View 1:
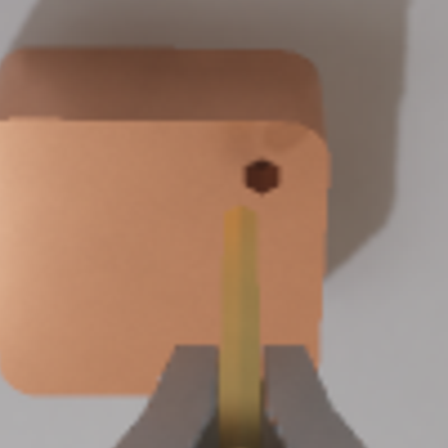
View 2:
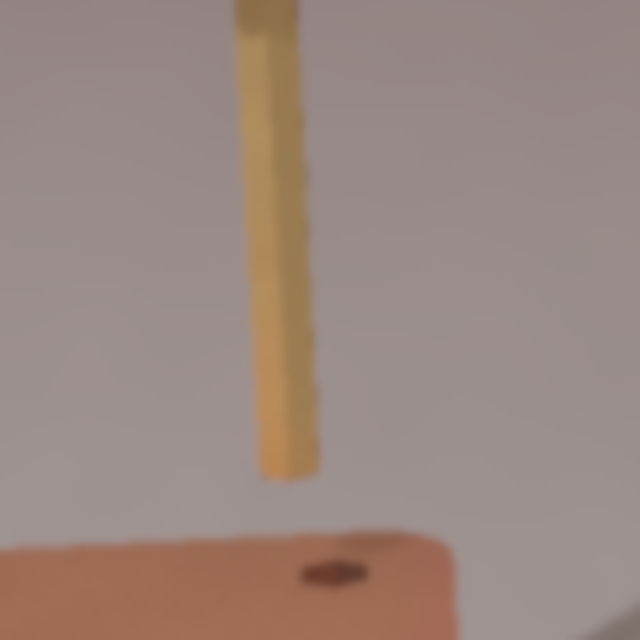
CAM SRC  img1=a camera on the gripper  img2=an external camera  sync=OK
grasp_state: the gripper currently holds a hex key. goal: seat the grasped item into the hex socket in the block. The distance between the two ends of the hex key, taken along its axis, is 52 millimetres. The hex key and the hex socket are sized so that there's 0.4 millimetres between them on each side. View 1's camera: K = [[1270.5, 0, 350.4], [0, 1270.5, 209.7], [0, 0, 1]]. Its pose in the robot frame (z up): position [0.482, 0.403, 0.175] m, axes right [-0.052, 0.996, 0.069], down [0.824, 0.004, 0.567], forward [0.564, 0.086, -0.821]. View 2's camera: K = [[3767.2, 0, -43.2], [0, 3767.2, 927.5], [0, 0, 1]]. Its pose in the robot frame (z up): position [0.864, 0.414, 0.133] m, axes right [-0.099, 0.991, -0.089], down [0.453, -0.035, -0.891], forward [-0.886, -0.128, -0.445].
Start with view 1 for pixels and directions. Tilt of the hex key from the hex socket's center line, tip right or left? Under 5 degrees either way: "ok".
ok
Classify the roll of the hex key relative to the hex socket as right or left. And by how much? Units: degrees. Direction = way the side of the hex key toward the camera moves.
Unclear from this view: somewhere between 20 degrees left and 14 degrees right. I'd look again from closer, or from another side.
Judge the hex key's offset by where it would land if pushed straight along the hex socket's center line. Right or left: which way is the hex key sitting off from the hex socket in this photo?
left
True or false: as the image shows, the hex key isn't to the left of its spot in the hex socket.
False
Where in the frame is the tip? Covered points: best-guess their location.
x=240, y=219
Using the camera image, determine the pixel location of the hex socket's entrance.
x=262, y=176
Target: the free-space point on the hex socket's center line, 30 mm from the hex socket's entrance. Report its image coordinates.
x=264, y=308
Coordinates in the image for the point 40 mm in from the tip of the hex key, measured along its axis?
x=239, y=423
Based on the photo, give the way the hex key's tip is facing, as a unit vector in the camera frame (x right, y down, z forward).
[-0.07, -0.57, 0.82]
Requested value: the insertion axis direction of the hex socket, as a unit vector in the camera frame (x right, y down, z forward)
[-0.07, -0.57, 0.82]
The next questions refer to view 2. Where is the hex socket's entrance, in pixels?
x=334, y=573
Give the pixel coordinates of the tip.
x=290, y=471
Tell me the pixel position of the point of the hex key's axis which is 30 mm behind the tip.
x=270, y=94
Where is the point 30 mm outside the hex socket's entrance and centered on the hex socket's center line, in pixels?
x=316, y=206
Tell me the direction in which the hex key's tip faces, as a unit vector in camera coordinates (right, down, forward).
[0.09, 0.89, 0.45]
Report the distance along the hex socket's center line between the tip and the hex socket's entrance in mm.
9.2 mm
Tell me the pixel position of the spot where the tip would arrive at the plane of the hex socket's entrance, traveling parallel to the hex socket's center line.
x=295, y=580
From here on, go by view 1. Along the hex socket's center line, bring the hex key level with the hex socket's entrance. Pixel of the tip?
x=240, y=182
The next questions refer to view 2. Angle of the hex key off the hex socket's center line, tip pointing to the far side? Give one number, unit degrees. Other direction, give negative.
0
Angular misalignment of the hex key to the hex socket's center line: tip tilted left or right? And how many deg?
0 degrees
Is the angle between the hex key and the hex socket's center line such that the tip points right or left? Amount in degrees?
0 degrees
